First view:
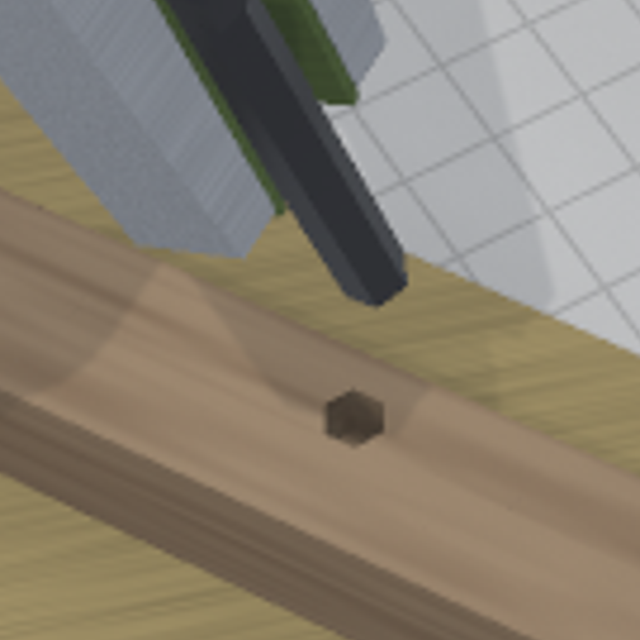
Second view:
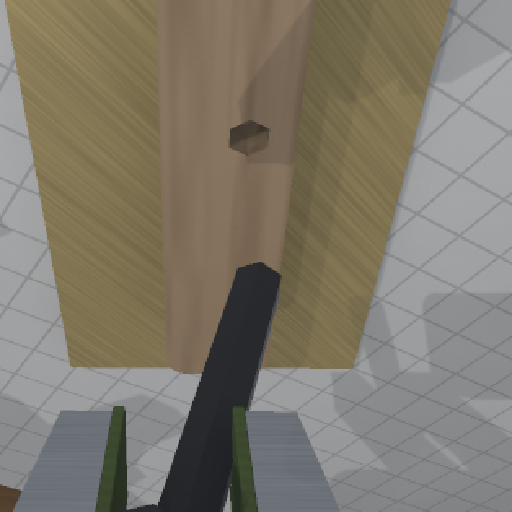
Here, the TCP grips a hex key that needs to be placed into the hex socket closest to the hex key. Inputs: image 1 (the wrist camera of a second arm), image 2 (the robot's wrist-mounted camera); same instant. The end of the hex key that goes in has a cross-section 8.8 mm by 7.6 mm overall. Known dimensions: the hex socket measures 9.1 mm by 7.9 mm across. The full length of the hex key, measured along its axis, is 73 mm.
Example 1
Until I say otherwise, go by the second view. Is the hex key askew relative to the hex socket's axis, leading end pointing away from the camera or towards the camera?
away
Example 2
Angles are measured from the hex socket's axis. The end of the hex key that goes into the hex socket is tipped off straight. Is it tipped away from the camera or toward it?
away
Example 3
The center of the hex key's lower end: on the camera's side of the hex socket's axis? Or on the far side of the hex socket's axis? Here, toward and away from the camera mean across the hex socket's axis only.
far side
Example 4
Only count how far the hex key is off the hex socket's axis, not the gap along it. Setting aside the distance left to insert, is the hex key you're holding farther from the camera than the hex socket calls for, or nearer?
Farther
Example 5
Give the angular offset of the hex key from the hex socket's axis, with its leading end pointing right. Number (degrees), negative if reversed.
13
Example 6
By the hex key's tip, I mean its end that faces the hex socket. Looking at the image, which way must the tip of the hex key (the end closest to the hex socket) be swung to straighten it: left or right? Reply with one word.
left
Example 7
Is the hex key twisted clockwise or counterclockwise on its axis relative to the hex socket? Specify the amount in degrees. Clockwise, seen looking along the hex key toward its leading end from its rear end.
0°
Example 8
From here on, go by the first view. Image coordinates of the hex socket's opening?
(353, 418)
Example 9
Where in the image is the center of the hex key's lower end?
(376, 276)
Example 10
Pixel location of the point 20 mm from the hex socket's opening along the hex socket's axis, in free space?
(349, 333)
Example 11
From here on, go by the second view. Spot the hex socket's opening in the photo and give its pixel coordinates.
(249, 138)
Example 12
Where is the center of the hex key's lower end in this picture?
(259, 279)
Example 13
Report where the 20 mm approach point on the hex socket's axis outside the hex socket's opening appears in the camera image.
(255, 205)
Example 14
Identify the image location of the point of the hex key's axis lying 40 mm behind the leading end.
(205, 461)
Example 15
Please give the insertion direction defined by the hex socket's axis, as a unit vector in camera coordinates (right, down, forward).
[0.01, -0.72, 0.69]
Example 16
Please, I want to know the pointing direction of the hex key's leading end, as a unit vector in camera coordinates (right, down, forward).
[0.26, -0.60, 0.76]
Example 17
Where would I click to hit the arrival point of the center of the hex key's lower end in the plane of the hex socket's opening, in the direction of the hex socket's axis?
(248, 154)
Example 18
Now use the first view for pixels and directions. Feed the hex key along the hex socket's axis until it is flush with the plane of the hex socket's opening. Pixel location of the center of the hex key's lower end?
(381, 429)
